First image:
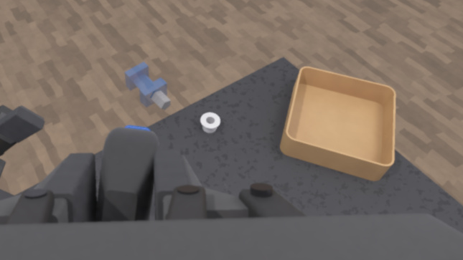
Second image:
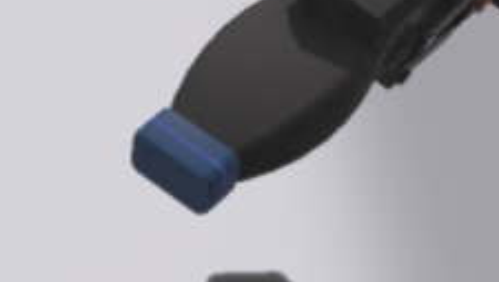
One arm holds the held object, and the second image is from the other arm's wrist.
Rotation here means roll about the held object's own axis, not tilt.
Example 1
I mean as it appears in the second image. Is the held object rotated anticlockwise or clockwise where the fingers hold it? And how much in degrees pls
9° anticlockwise

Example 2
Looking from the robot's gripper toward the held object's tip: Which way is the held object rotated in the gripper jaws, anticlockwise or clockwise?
clockwise

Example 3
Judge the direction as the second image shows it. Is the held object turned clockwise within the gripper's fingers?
no
